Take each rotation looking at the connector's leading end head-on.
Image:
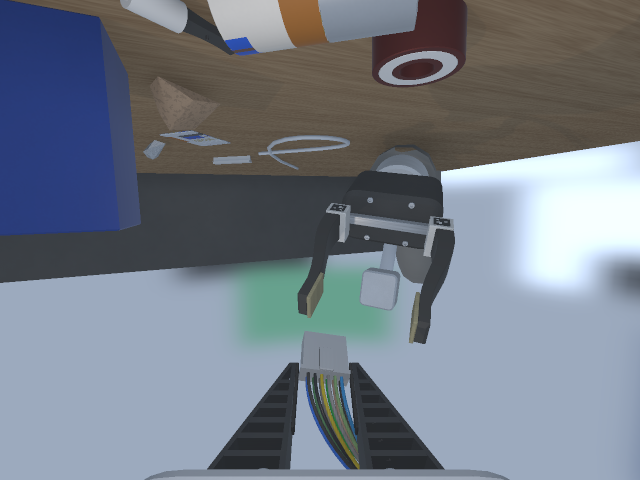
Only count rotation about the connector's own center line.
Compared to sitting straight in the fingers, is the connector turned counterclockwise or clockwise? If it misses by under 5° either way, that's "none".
Counterclockwise
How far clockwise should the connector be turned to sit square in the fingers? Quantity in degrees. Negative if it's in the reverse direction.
11.4
